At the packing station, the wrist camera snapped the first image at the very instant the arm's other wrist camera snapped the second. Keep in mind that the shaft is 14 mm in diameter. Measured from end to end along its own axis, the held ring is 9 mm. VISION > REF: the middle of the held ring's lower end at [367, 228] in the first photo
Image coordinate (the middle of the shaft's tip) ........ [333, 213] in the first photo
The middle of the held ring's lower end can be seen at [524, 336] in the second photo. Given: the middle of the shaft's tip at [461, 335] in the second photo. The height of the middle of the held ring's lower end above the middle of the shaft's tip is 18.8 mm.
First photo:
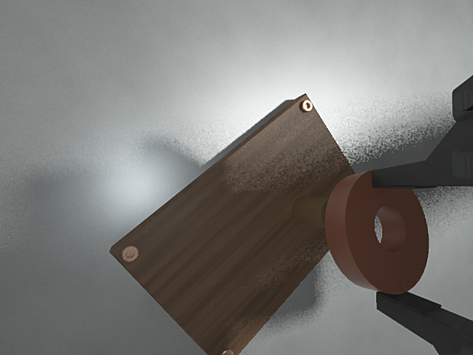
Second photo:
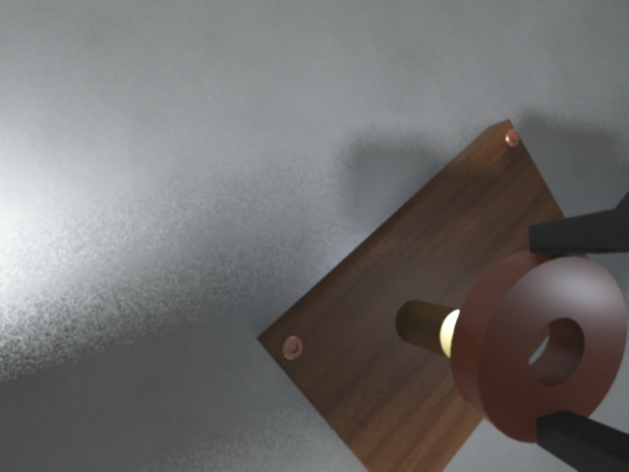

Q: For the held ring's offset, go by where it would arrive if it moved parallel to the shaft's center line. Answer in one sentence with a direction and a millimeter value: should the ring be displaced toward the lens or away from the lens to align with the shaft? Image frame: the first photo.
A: It should be displaced 1 mm away from the lens.
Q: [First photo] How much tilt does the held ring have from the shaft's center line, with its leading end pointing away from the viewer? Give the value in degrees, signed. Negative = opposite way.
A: -1
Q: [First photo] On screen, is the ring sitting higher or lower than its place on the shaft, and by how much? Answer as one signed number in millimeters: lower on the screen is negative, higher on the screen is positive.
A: -4 mm
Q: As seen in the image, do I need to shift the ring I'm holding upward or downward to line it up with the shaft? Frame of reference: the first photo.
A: upward
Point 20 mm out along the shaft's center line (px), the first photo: [373, 219]
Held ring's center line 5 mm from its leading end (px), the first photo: [380, 228]
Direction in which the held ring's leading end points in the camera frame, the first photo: [-0.41, 0.19, 0.89]
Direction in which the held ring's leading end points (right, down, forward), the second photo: [-0.31, -0.14, 0.94]
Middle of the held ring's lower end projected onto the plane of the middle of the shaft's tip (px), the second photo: [465, 322]
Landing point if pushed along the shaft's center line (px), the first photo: [331, 221]
